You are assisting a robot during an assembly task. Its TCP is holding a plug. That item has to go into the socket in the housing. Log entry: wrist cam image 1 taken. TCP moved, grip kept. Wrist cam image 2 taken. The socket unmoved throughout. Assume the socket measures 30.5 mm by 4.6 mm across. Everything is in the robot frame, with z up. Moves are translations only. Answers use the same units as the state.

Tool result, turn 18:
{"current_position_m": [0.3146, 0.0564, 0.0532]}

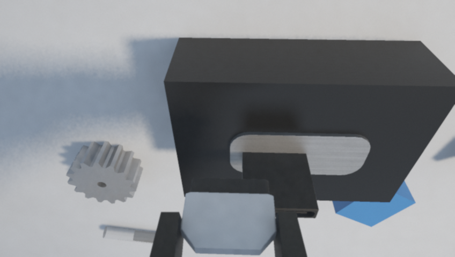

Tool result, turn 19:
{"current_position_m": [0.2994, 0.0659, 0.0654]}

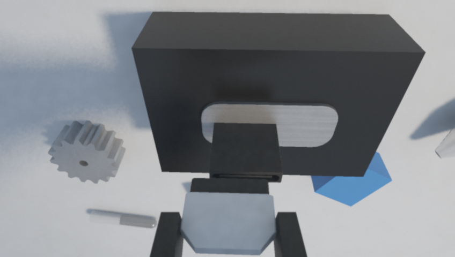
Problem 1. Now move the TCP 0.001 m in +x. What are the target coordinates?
[0.3004, 0.0659, 0.0654]
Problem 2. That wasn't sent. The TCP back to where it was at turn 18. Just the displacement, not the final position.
[0.0152, -0.0095, -0.0122]
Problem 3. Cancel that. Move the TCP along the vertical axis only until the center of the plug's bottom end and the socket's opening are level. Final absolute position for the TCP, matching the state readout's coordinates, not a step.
[0.2994, 0.0659, 0.0529]
